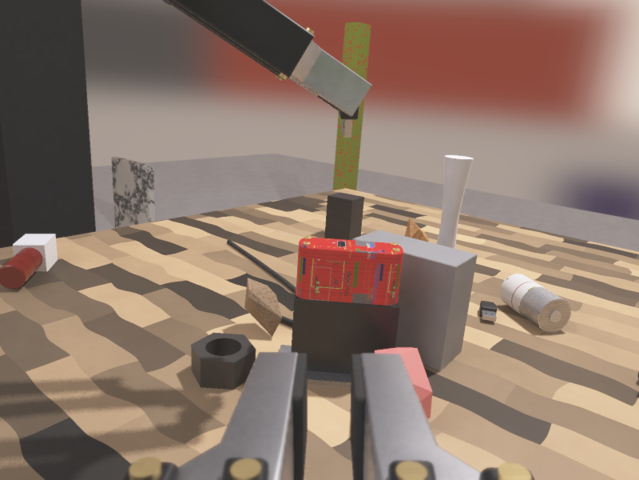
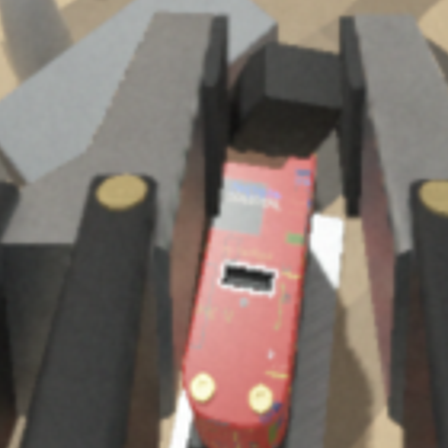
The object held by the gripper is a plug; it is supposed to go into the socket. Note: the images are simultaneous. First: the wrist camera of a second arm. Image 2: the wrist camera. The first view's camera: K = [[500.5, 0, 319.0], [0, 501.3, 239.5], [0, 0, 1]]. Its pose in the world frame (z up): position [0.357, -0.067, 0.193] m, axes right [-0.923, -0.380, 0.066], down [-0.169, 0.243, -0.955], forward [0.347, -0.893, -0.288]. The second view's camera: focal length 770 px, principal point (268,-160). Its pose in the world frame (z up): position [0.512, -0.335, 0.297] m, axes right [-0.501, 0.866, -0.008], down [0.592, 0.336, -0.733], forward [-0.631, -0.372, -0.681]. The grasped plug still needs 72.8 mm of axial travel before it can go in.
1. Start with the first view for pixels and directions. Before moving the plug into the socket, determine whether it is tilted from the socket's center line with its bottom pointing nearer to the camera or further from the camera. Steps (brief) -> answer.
If it were straight, the plug would be seen about 85° from end-on
It's seen about 68° from end-on
Its back end leans 85 - 68 = 17° nearer to the camera, so its bottom points further from the camera
Answer: further

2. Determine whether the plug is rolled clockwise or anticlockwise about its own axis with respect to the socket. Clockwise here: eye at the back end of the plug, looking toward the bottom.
anticlockwise

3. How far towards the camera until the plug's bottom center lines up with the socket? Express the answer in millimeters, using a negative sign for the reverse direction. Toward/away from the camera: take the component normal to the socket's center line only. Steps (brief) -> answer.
The first view: bottom at (346,133), socket at (341,244)
The second view: bottom at (248,153), socket at (248,278)
Let g be the gap along the axis, d the offset away from the first view's camera, and s the offset to the right in the first view
s ≈ -2.9 mm
In the first view it looks 68.8 mm out along the axis: 0.96 g + 0.29 d = 68.8
In the second view it looks 1.7 mm across the axis (right is positive): -0.96 d + 0.29 s = 1.7
Solving: g = 72.5 mm, d = -2.6 mm
Answer: -2.6

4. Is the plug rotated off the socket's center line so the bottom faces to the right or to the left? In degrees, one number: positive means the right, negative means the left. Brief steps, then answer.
Bottom at (346,133)
10 mm back along its center line: (347,118)
If it were straight, that would be at (347,117)
The difference has a component of 0.2 px to the right
At about 1.62 px/mm, that's 0.2 / 1.62 = 0.1 mm
Its back end leans asin(0.1 / 10) = 1° that way, so its bottom points to the left
Answer: -1
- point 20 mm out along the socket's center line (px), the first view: (344,215)
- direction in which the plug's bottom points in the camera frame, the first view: [-0.05, 0.82, 0.56]
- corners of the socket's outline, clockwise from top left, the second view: (224,262), (275,271), (272,294), (220,284)
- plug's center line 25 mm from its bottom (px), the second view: (294,88)
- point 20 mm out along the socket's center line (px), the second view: (245,246)
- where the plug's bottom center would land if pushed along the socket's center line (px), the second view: (256,293)
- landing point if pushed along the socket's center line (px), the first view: (337,244)

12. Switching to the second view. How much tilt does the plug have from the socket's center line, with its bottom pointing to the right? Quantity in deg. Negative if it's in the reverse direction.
-17

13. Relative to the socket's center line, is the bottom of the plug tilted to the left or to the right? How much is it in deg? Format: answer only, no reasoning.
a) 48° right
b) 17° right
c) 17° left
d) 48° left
c
